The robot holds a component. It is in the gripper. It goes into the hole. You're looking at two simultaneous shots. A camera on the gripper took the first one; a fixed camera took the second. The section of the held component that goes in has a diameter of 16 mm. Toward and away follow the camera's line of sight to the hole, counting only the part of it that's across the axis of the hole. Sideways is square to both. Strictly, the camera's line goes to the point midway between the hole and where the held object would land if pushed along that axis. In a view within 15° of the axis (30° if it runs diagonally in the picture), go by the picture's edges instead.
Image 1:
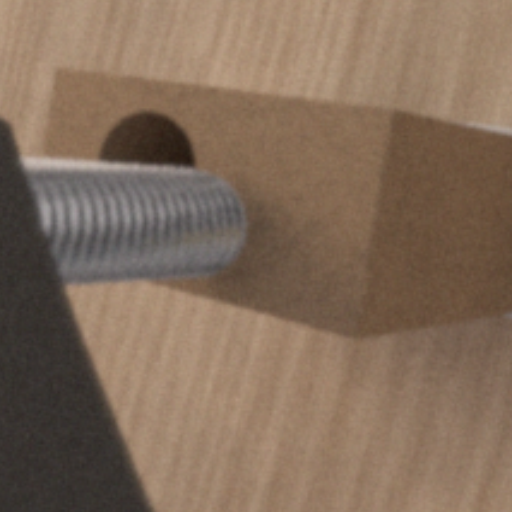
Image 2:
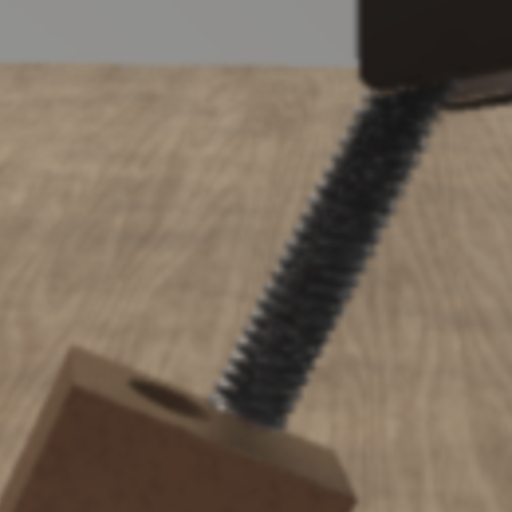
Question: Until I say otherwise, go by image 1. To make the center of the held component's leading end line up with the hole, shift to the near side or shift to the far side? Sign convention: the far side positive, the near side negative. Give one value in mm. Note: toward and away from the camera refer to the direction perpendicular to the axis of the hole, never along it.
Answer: 11.7
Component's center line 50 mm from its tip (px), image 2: [371, 167]
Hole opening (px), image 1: [145, 166]
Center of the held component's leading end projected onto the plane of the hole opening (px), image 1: [212, 223]
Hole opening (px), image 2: [170, 399]
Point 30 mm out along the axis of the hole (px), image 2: [240, 255]
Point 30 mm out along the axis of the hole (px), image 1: [33, 156]
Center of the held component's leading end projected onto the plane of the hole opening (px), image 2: [235, 434]
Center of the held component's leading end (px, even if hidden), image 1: [199, 223]
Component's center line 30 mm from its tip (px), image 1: [86, 222]
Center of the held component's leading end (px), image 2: [244, 416]
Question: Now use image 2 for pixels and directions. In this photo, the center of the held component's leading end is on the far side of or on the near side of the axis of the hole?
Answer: Near side
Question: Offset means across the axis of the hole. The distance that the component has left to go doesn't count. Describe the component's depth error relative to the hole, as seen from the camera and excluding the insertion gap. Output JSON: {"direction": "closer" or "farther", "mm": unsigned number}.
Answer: {"direction": "closer", "mm": 4.3}
